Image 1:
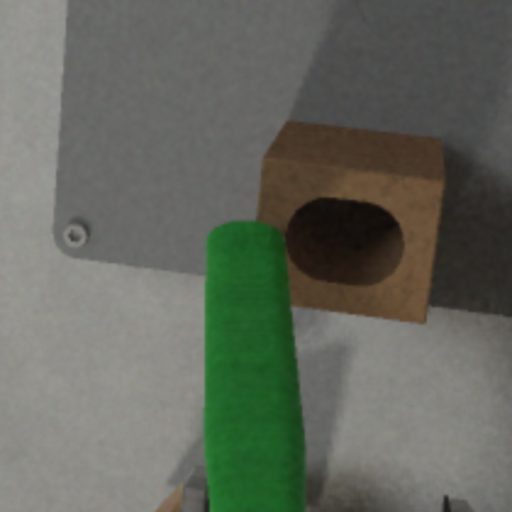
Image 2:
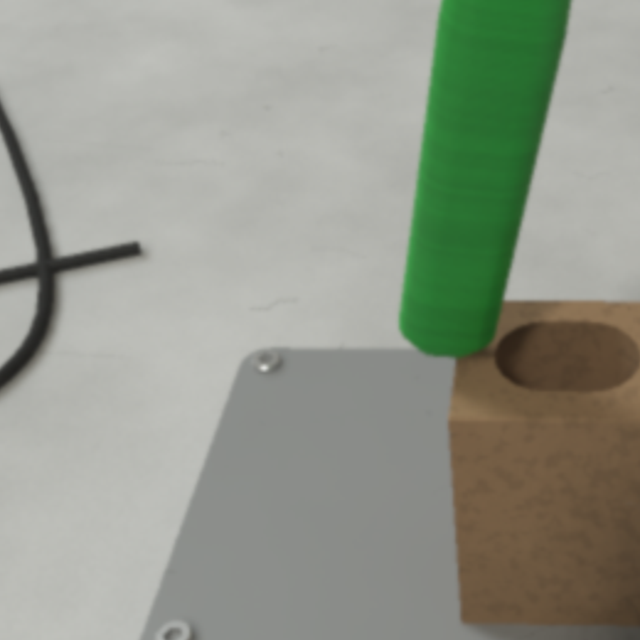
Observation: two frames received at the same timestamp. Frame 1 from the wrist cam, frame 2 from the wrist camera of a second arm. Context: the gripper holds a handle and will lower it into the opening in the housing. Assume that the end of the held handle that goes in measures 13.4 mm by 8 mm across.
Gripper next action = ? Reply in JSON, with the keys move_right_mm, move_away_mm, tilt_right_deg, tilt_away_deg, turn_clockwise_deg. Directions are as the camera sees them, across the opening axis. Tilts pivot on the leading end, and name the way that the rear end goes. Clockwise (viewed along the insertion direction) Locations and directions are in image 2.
{"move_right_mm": 17.0, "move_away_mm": -1.0, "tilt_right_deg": -9, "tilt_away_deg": 15, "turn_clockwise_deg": 4}
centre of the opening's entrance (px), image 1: (344, 242)
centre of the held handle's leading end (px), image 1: (244, 232)
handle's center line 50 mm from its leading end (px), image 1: (253, 412)
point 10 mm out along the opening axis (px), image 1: (340, 257)
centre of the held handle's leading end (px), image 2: (444, 342)
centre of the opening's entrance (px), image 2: (567, 355)
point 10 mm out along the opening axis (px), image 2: (568, 297)
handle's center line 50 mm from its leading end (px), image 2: (494, 69)
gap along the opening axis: 2.1 mm
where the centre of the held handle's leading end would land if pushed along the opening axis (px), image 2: (445, 354)
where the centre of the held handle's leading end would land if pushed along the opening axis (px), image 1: (246, 230)

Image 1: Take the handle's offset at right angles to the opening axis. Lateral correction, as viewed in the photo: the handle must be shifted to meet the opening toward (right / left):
Right

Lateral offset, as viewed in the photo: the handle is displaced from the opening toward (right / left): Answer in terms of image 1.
Left
